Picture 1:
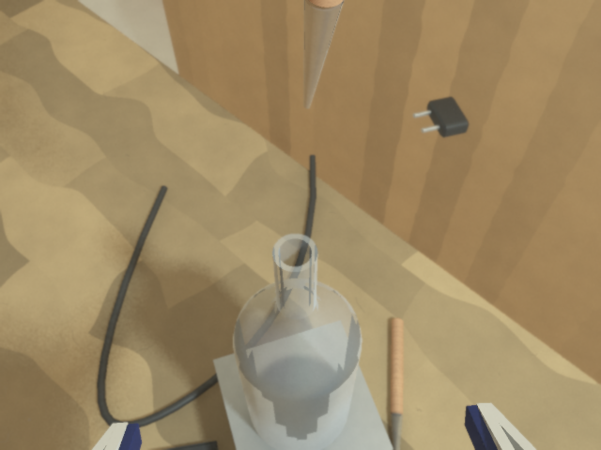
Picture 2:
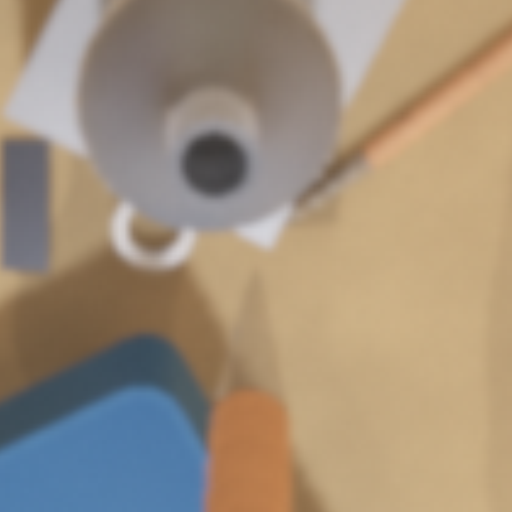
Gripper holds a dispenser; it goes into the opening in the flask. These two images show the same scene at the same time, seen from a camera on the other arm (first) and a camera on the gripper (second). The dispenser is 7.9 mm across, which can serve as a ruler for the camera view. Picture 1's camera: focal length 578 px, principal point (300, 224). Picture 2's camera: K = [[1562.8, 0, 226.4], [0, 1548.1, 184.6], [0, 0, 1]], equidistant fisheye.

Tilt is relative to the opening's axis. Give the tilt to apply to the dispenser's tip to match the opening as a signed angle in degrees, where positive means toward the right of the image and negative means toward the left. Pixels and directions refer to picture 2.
-3°
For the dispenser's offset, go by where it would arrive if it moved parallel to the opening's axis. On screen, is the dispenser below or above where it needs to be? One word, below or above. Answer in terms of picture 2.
below
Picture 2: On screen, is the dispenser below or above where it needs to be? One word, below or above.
below
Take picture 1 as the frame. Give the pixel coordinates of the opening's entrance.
(295, 252)
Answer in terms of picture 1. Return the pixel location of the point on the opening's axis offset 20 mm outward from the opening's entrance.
(294, 217)
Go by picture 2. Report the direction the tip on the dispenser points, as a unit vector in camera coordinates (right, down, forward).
[0.03, -0.38, 0.93]
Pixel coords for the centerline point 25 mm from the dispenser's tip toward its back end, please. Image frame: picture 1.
(318, 32)
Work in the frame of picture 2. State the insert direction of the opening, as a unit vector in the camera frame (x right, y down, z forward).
[-0.02, -0.20, 0.98]
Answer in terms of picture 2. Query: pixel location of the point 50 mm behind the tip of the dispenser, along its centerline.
(247, 501)
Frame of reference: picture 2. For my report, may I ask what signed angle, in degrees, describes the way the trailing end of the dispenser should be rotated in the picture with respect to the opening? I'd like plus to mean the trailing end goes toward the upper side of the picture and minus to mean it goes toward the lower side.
+10°
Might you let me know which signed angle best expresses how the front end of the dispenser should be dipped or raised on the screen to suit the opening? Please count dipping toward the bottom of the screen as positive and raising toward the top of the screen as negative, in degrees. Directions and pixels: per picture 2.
+10°
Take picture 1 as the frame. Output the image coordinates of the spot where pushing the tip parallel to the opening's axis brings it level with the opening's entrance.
(306, 247)
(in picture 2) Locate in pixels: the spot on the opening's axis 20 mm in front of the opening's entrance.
(216, 190)
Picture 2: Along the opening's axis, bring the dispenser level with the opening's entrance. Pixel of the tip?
(239, 172)
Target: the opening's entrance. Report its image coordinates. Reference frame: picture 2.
(214, 164)
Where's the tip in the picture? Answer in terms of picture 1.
(306, 106)
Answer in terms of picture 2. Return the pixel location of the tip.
(255, 274)
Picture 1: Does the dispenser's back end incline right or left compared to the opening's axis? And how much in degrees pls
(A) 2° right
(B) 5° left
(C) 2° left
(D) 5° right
D
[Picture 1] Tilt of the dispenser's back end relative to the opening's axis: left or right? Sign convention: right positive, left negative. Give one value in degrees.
+5
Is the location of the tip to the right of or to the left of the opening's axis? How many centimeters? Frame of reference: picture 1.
Right, 0.38 cm
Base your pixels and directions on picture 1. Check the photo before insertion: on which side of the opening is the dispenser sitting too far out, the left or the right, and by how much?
The right, 3.8 mm
